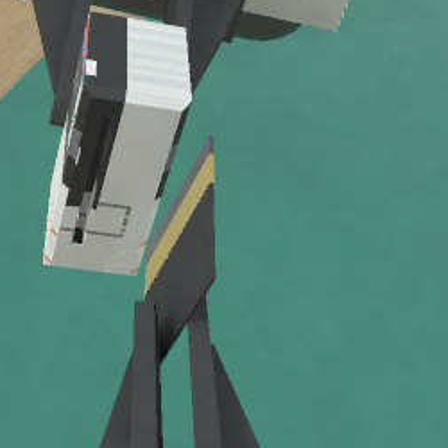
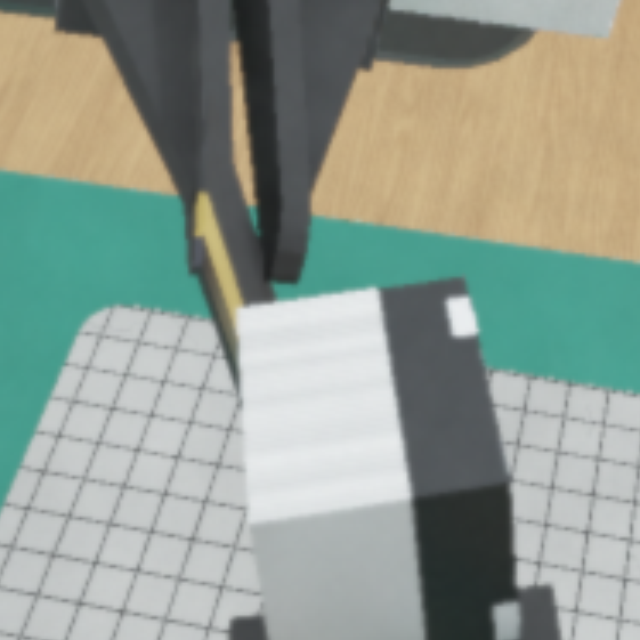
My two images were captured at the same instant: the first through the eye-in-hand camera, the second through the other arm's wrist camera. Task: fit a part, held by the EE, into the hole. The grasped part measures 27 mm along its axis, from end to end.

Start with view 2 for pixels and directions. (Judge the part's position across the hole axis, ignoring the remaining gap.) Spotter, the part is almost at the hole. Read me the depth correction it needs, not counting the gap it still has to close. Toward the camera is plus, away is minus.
-4.7 mm
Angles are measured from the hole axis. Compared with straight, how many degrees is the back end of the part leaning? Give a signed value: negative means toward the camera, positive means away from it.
+2.8°
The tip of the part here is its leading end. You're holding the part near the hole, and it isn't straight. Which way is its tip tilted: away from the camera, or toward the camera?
toward
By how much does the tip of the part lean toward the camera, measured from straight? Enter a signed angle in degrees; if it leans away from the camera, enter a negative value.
2.8°
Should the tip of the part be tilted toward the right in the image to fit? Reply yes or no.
yes
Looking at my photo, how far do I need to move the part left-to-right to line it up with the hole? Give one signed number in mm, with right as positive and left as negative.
+13.8 mm
